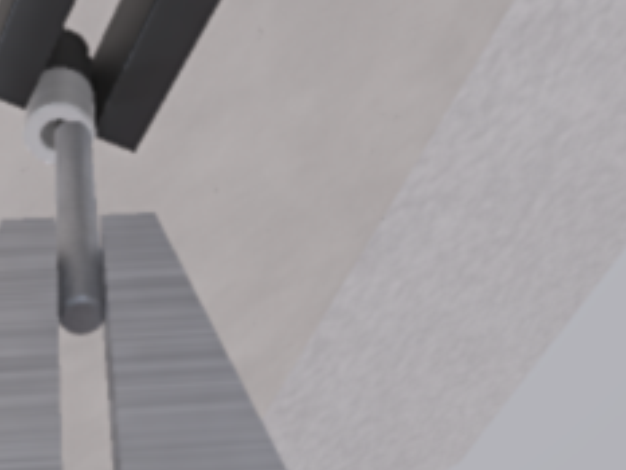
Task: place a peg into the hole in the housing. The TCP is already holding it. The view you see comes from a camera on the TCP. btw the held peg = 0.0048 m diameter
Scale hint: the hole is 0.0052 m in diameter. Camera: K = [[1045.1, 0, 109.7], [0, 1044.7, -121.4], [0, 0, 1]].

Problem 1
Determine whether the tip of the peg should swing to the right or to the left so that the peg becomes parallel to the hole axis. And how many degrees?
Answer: right, 1 degree

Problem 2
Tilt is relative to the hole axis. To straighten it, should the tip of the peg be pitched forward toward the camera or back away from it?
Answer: The tip should be pitched forward toward the camera.

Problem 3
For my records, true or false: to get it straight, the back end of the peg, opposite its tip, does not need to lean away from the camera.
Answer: False

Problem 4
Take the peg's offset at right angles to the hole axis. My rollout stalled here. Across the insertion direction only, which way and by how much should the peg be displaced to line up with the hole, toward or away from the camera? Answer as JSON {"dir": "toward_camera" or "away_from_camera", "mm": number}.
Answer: {"dir": "away_from_camera", "mm": 4}

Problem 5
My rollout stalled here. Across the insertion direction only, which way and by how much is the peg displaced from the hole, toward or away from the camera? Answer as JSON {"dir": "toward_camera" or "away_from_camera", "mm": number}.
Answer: {"dir": "toward_camera", "mm": 4}

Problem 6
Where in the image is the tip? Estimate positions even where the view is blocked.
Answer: (72, 134)

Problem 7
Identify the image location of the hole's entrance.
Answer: (59, 136)

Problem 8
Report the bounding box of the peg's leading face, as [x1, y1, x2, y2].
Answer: [57, 121, 87, 147]

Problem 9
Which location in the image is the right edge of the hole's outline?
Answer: (77, 135)

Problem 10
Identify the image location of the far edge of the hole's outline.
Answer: (59, 152)

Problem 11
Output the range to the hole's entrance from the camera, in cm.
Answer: 14.9 cm

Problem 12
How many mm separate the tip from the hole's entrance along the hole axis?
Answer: 5 mm

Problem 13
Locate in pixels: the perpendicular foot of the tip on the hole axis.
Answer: (59, 158)

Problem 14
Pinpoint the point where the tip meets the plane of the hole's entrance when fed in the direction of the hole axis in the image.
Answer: (72, 113)

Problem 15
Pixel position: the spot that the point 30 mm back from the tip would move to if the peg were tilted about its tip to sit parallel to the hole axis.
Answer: (76, 293)
